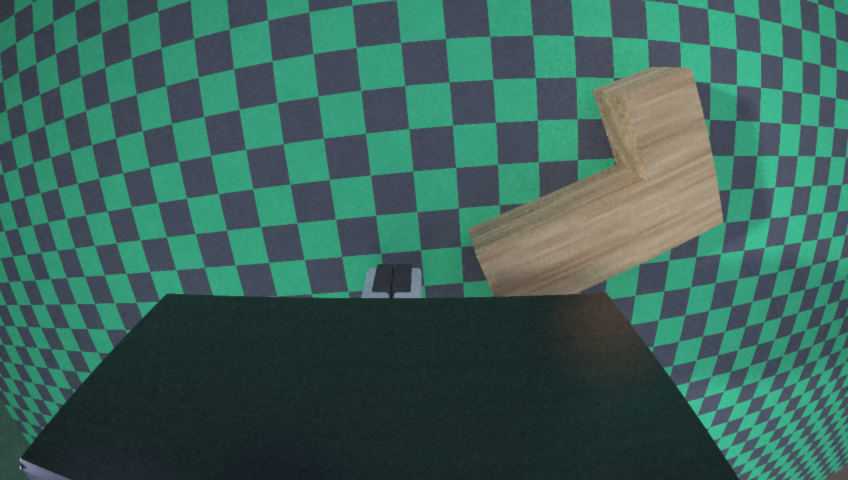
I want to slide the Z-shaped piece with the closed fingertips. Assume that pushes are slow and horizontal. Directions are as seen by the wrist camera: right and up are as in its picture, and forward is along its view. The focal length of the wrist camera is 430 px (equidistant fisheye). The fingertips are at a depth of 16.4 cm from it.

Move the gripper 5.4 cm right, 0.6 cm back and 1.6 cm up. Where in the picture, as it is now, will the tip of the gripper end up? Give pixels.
[536, 241]

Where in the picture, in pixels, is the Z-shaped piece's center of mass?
[600, 225]

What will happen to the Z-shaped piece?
It slides along with almost no turn.
